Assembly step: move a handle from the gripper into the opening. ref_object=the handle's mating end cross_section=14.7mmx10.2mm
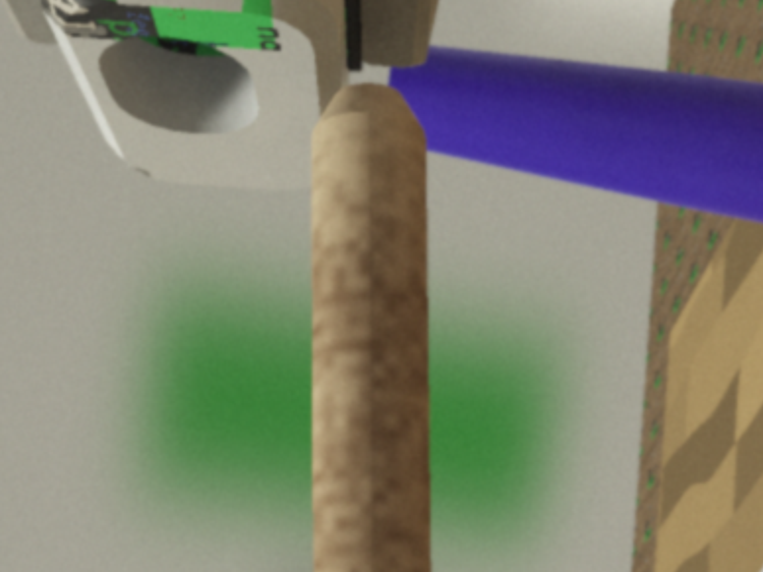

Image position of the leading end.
(368, 106)
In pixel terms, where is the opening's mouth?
(180, 89)
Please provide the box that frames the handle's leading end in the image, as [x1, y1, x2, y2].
[334, 82, 402, 128]
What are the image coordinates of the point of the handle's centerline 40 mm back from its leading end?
(372, 544)
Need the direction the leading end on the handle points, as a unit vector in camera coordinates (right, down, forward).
[-0.01, -1.00, 0.07]
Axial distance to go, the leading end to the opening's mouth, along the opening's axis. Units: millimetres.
0.3 mm
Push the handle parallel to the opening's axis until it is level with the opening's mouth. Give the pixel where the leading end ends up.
(369, 103)
